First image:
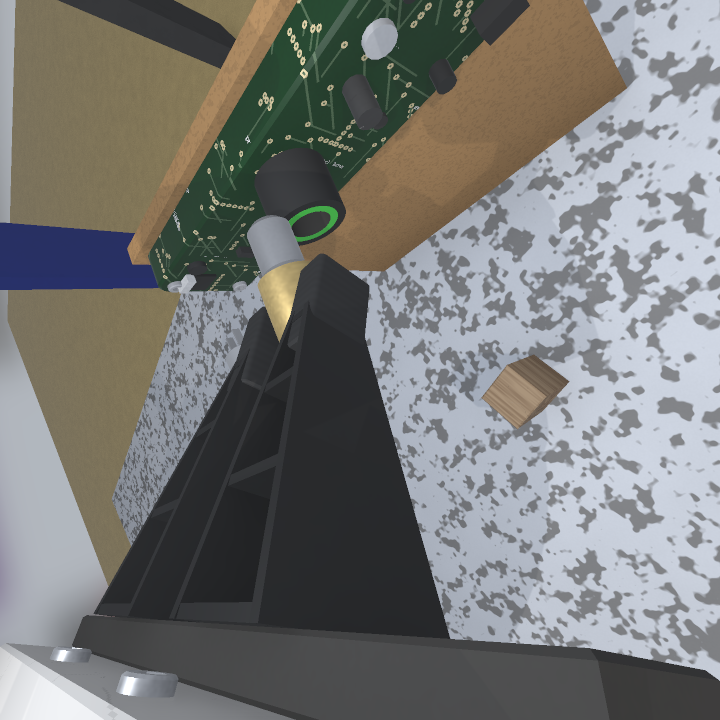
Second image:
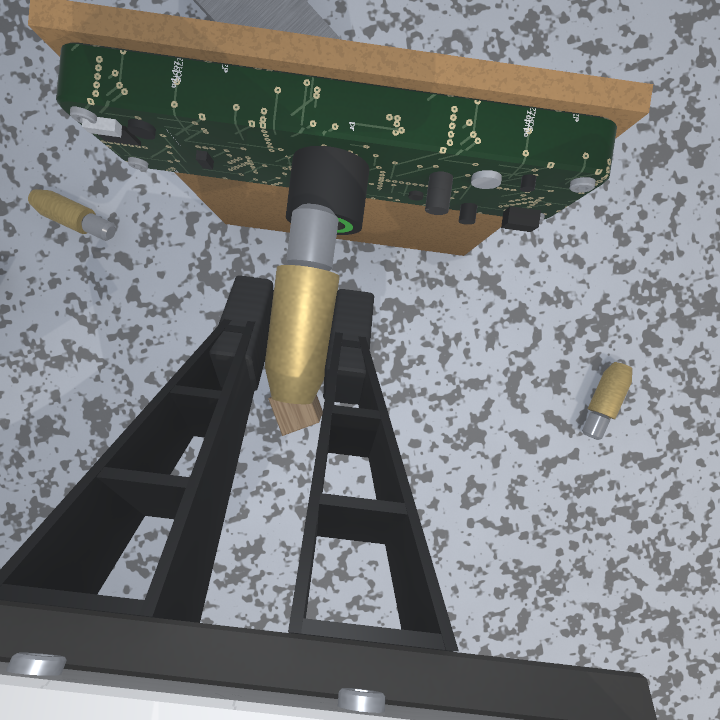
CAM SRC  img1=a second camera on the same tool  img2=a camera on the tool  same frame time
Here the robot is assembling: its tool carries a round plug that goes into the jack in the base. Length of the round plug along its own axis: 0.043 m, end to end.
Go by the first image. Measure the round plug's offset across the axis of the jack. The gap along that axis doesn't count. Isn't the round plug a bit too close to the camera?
Yes

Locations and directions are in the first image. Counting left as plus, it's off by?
10.2 mm
